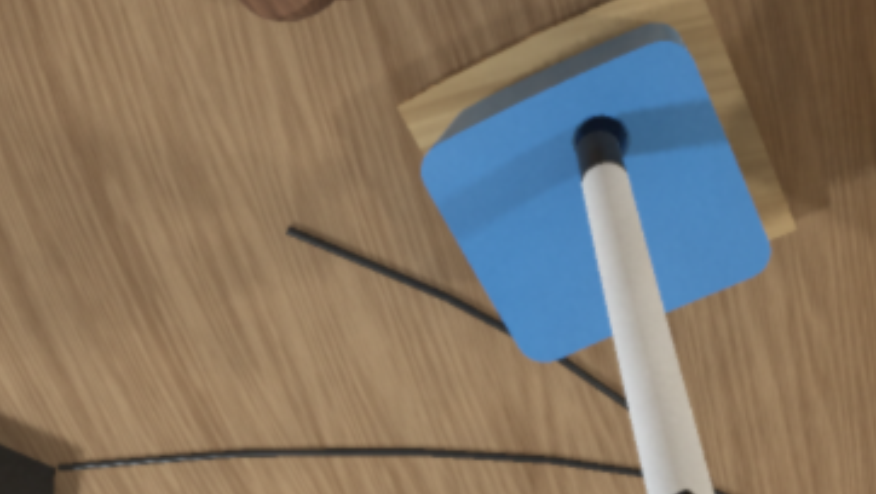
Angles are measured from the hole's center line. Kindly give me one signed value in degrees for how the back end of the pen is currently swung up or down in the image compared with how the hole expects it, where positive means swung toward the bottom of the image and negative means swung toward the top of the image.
+20°
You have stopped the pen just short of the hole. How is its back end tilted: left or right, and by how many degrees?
Right, 7°
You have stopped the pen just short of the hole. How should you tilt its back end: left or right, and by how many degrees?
Left, 7°
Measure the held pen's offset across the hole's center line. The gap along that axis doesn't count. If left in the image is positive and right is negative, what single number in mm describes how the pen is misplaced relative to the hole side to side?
+0.9 mm
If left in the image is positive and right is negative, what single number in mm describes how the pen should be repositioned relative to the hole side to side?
-0.9 mm
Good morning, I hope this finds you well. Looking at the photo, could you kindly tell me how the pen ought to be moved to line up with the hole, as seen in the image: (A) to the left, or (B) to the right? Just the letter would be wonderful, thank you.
B
